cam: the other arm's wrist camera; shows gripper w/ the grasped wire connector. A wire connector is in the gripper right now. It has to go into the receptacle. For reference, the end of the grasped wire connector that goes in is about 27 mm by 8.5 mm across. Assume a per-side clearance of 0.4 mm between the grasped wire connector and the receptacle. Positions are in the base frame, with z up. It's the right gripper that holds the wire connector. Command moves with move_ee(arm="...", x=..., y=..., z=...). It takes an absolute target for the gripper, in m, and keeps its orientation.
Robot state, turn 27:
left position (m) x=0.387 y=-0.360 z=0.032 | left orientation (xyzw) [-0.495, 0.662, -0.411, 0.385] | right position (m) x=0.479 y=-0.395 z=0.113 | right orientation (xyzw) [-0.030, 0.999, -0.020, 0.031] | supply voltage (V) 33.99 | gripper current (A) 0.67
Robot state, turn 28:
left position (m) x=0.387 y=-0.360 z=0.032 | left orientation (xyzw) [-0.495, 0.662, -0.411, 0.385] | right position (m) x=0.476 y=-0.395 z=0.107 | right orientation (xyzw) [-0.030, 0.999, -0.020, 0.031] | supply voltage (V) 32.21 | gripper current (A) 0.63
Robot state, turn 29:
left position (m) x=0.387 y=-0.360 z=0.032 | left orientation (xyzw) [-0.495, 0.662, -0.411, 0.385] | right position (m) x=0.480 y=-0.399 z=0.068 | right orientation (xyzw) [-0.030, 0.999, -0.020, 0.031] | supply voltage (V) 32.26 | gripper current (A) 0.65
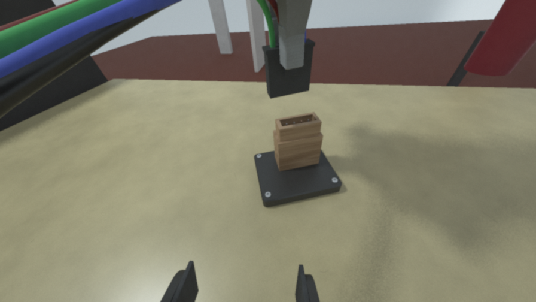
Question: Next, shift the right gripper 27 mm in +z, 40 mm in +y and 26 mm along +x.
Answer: move_ee(arm="right", x=0.506, y=-0.359, z=0.095)
